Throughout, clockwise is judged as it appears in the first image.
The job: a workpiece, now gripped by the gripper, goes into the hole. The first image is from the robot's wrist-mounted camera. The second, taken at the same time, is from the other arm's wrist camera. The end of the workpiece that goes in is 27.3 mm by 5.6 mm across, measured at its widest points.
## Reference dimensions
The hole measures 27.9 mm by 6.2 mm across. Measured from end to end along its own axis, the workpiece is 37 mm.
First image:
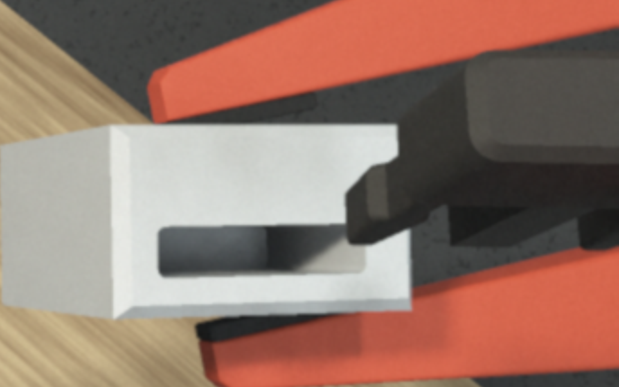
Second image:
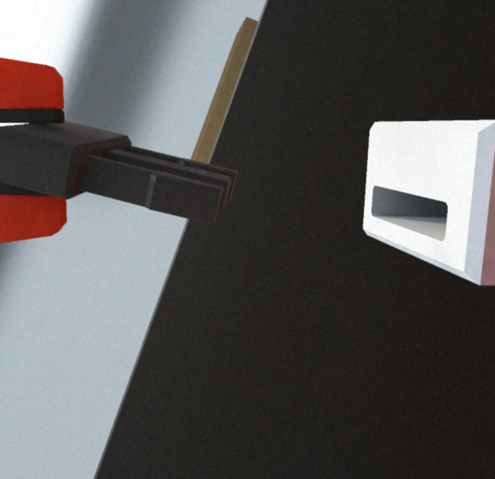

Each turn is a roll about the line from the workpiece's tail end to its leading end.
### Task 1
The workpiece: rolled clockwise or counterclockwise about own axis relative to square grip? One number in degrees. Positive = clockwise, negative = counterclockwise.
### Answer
2
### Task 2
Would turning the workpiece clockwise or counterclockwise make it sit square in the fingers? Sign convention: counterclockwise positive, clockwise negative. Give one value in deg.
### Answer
2
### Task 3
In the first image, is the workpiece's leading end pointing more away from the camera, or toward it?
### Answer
away
